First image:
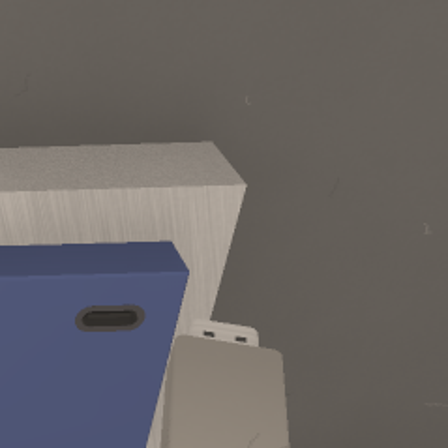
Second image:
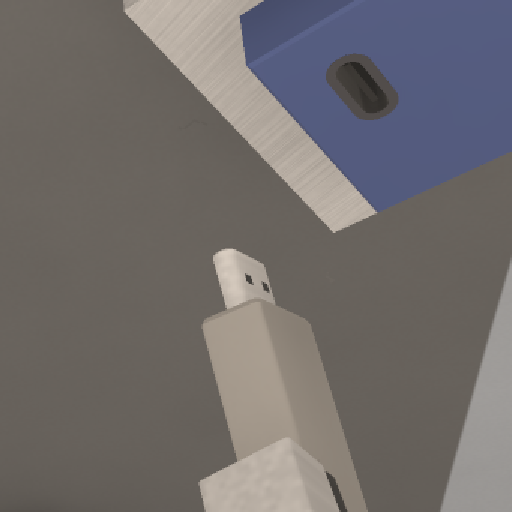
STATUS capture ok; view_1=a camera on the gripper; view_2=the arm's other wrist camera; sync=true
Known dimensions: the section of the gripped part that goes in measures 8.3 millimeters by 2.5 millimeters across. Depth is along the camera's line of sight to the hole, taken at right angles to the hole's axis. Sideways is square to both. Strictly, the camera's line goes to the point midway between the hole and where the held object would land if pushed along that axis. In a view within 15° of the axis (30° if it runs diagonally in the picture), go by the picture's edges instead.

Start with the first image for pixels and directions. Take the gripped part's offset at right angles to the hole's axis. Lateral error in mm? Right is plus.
12.4 mm

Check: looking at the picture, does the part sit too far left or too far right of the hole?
Too far right

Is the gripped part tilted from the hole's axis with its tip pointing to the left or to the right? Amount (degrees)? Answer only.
Right, 16°

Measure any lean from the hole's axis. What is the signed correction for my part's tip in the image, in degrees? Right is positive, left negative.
-16°

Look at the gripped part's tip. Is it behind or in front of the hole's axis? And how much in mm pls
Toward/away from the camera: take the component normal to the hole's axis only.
In front, 8.4 mm

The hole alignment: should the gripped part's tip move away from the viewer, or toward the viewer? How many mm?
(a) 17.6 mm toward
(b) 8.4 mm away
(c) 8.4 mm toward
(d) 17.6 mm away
b
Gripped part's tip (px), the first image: x=222, y=330
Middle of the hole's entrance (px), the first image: x=109, y=318
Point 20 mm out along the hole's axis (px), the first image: x=147, y=402
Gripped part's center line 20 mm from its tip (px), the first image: x=222, y=430
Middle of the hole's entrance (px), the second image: x=362, y=87
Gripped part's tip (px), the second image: x=238, y=259
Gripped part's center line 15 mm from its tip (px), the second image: x=276, y=392
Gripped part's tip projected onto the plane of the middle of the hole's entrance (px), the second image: x=222, y=116
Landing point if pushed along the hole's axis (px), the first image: x=168, y=240
